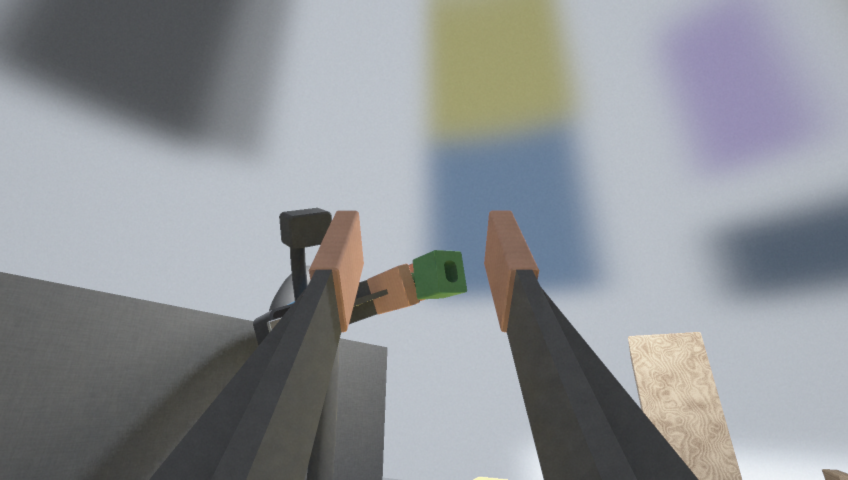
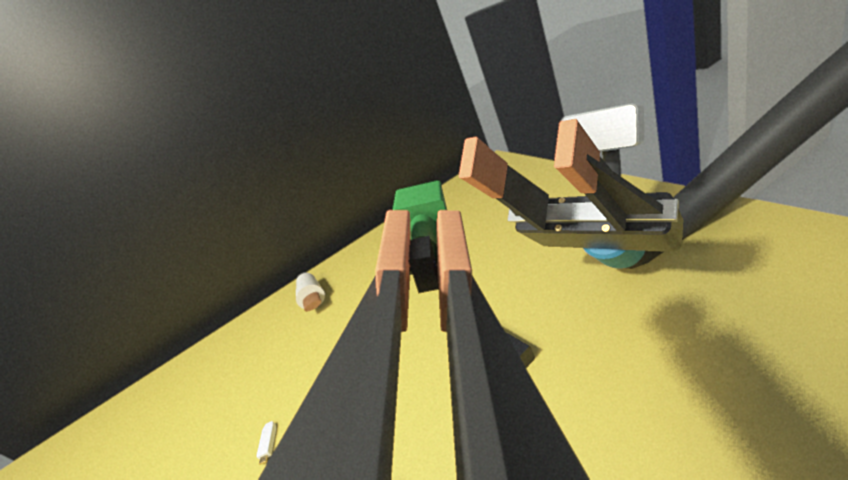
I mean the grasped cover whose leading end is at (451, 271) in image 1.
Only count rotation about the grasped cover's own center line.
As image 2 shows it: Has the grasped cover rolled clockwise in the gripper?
No

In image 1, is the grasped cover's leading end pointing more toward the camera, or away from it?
Toward

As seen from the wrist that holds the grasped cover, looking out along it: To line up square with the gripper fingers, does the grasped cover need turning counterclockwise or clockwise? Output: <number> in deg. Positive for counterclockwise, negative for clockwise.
-14

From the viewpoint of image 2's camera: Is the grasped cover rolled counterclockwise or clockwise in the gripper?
Counterclockwise

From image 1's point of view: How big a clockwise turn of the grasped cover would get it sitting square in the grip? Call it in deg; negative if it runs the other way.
-14
